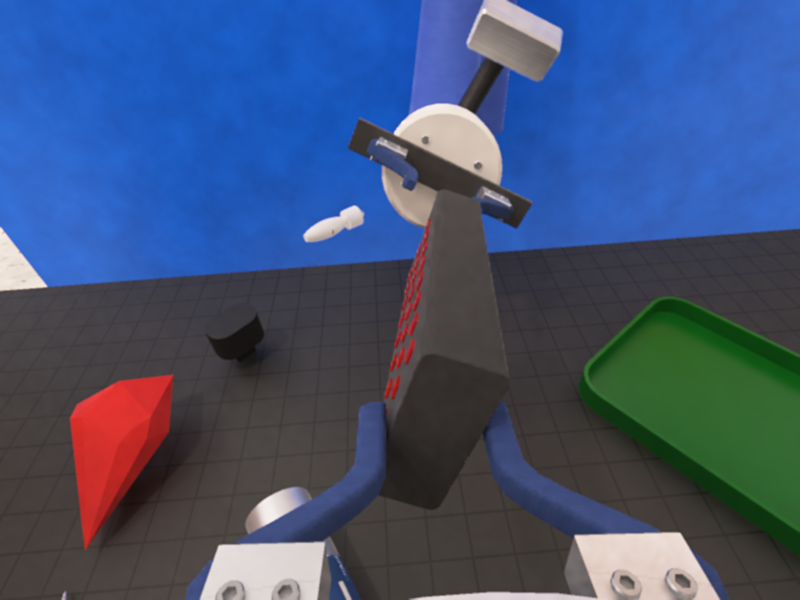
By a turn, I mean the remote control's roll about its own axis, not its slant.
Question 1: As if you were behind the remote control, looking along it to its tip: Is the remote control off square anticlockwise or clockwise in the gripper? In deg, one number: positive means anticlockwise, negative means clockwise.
-18.1
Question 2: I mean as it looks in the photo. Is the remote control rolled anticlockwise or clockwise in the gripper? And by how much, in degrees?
18.1° clockwise
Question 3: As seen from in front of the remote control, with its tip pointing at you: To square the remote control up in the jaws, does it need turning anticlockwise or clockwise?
clockwise
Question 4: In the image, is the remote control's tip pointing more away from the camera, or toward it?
away
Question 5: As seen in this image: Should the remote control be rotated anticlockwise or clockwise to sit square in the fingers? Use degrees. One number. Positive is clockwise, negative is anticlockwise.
-18.1
